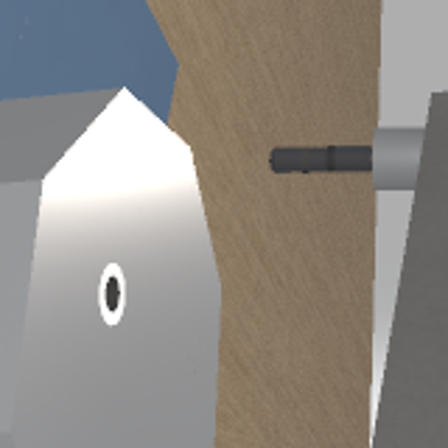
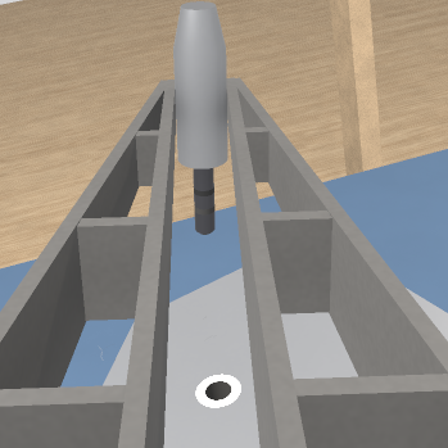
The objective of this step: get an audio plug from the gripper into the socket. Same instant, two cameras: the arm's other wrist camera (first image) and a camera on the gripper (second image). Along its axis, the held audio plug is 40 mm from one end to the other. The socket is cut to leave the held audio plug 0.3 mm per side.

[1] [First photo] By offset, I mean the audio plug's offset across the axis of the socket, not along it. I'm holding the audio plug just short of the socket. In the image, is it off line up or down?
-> up

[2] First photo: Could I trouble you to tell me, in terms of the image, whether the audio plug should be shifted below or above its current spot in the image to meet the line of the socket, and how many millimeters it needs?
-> Below, 15 mm

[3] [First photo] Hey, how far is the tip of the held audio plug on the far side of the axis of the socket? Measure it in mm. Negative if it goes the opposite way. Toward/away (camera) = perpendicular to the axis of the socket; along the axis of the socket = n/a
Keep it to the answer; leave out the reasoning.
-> 16

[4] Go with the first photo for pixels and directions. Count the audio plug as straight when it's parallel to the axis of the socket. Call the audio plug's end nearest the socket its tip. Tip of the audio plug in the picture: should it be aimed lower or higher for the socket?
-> lower

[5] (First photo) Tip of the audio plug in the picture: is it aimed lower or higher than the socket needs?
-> higher

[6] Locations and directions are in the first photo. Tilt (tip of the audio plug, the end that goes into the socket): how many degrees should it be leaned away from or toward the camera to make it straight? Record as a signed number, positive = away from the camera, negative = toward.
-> 5°

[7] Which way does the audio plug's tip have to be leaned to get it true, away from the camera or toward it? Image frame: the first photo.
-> Away
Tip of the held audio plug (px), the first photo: (271,159)
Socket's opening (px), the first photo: (112,293)
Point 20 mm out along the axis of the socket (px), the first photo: (279,279)
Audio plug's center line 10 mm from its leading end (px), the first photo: (345,159)
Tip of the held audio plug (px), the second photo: (205,231)
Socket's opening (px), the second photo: (218,390)
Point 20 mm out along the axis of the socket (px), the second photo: (199,282)
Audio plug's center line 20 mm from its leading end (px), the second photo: (201,125)
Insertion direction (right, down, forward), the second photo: [0.14, 0.93, 0.34]
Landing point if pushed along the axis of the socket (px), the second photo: (217,305)
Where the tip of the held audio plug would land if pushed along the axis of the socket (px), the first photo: (159,170)
